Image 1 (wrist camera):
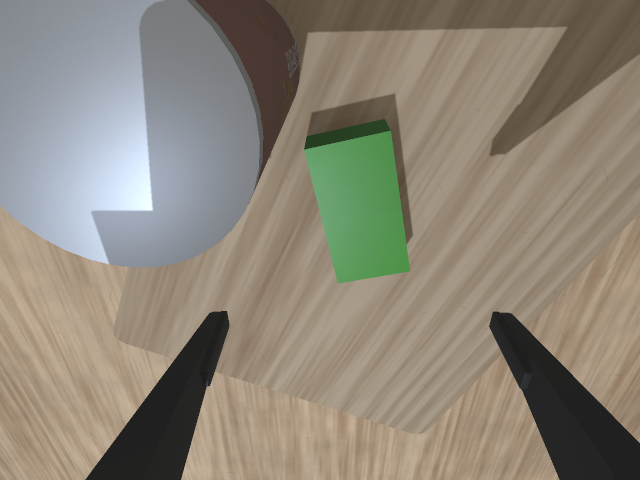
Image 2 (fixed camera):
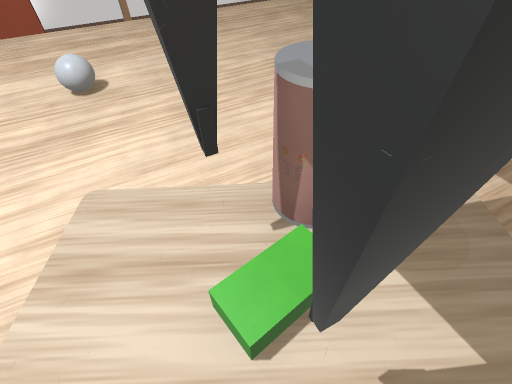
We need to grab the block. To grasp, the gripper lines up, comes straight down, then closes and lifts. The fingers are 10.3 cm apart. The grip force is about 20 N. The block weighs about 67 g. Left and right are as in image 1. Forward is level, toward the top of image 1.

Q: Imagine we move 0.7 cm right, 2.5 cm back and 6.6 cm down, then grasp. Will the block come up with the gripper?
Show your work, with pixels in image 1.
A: Open fingertips: (272, 273) and (452, 273)
Their height above the table: 1.8 cm
Way in: clear.
The fingers overlap it by 0.5 cm from their tips.
They only catch its edge, so the first finger pushes it aside.
Answer: No.

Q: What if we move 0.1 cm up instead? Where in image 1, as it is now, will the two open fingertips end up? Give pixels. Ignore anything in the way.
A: (227, 320) and (491, 321)

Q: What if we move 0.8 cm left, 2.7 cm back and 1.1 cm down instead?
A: (224, 345) and (451, 346)

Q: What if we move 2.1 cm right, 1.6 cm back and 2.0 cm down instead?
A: (288, 315) and (514, 316)

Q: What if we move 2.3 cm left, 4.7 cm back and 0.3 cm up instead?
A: (188, 399) and (417, 401)

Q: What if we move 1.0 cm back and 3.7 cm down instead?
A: (248, 282) and (458, 282)

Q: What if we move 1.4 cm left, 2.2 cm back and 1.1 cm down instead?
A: (209, 337) and (440, 338)

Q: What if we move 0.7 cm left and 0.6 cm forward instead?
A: (209, 305) and (476, 305)
